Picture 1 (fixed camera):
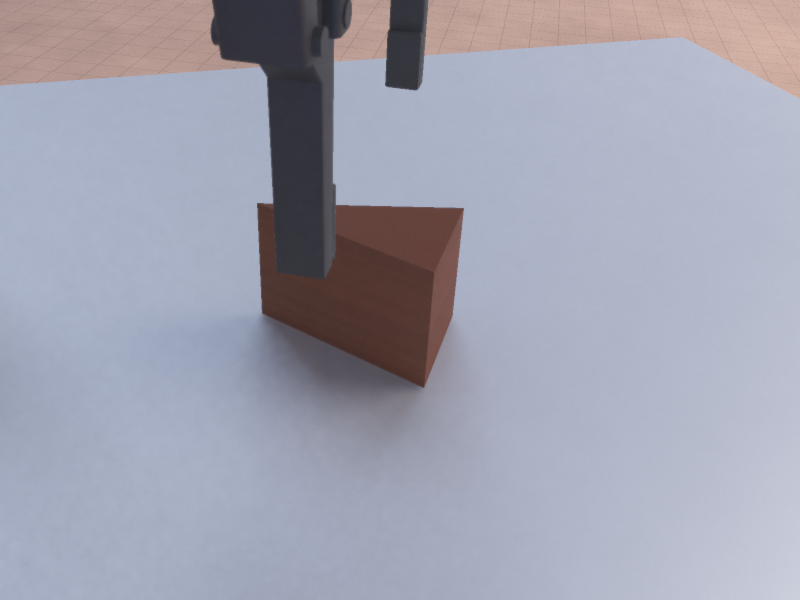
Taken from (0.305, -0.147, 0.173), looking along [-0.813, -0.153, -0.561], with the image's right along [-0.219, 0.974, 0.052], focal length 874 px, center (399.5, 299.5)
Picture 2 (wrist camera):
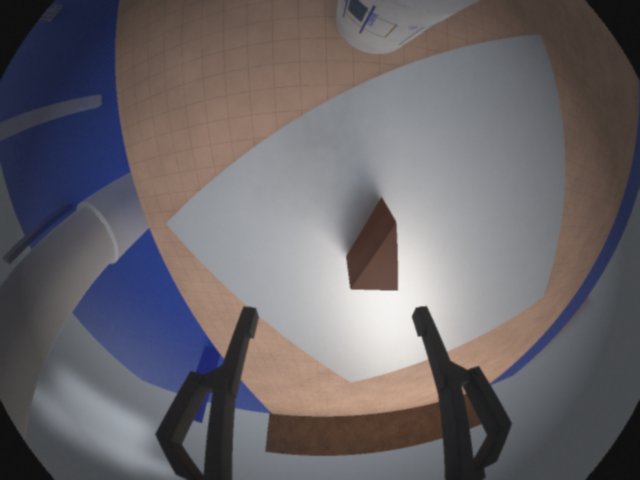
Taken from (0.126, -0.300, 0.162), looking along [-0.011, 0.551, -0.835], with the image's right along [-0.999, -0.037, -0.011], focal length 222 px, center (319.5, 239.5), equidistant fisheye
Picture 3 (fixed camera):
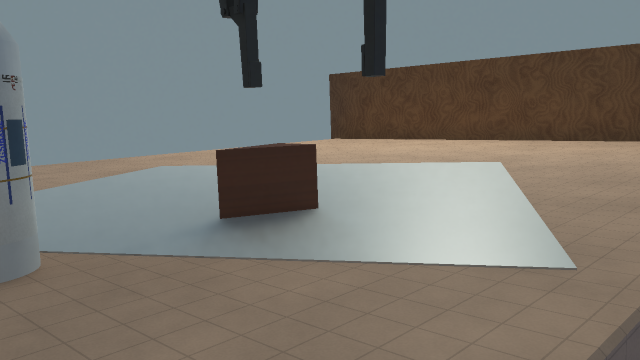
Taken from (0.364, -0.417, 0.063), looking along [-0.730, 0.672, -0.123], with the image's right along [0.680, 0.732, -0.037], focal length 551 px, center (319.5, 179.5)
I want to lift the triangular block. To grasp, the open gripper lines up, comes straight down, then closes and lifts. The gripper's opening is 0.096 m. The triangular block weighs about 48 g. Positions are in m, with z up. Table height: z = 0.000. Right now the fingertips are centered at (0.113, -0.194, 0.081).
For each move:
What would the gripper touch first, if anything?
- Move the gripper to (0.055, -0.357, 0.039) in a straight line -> The bottle
